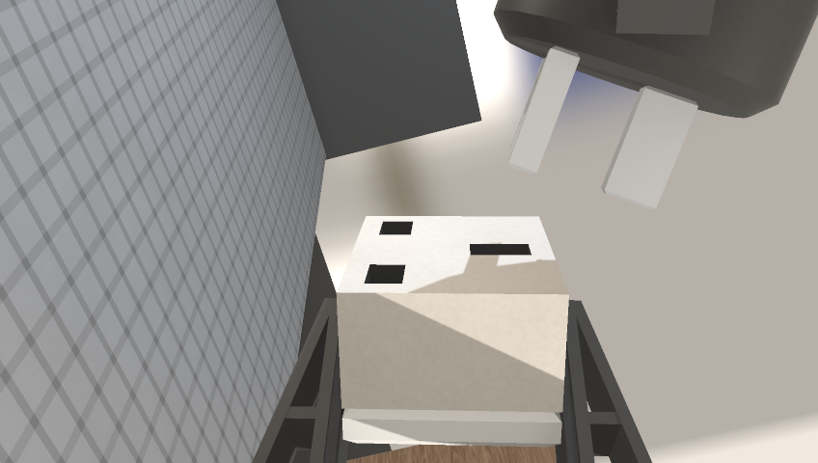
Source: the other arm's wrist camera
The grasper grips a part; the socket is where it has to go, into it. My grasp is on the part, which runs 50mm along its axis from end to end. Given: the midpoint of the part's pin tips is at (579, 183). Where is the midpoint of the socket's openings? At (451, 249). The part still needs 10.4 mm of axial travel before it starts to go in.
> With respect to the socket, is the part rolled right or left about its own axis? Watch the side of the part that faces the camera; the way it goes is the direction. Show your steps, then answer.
Across its leading end, its midline runs from (507, 158) to (652, 209)
Matched to the socket, that would run from (508, 159) to (650, 208)
So it's rolled about 6° left
=> left
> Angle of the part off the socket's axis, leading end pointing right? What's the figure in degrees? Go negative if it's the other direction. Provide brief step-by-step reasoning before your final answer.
Leading end at (579, 183)
20 mm back along its center line: (629, 55)
If it were straight, that would be at (587, 48)
The difference has a component of 45.0 px right
At about 7.07 px/mm, that's 45.0 / 7.07 = 6.4 mm
Its rear end leans asin(6.4 / 20) = 19° that way, so its leading end points left
=> -19
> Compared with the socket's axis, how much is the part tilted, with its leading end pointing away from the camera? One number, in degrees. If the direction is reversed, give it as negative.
-8
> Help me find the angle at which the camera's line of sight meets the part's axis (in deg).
86°
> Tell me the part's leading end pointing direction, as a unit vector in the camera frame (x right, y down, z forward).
[-0.32, 0.93, 0.20]
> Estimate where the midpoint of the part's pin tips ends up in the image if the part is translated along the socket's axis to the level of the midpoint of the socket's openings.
(575, 248)
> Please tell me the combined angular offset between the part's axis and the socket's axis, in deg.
20°
